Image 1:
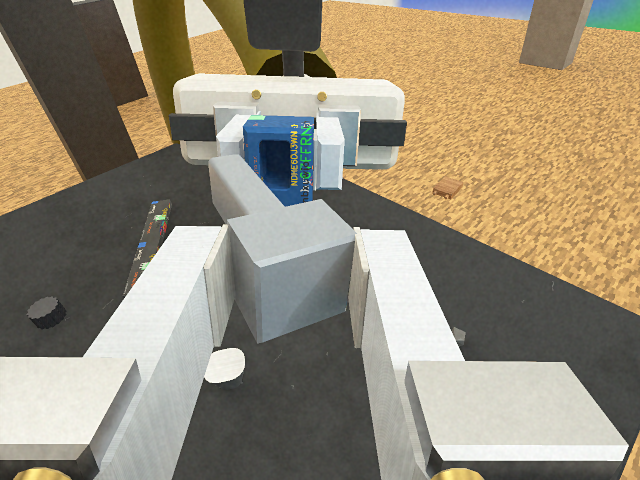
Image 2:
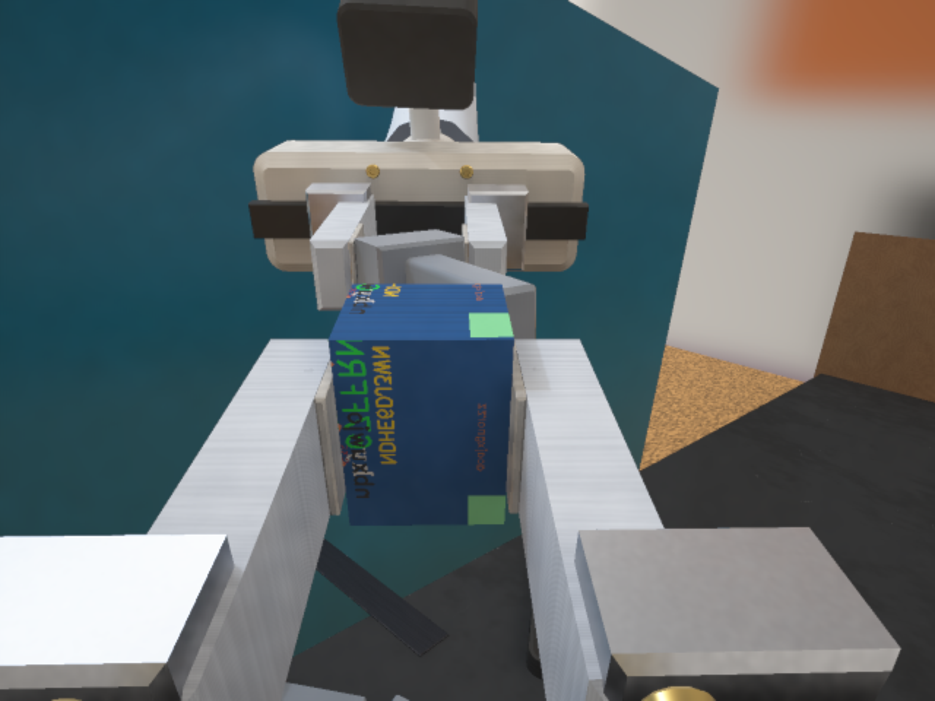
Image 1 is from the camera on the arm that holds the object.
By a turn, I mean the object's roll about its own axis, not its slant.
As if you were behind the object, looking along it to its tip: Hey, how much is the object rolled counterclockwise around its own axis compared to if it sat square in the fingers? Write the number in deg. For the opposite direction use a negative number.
-2.2

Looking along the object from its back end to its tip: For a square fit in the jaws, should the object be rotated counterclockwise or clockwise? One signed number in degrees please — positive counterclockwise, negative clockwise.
2.2

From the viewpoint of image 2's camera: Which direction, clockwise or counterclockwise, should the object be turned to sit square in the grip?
clockwise
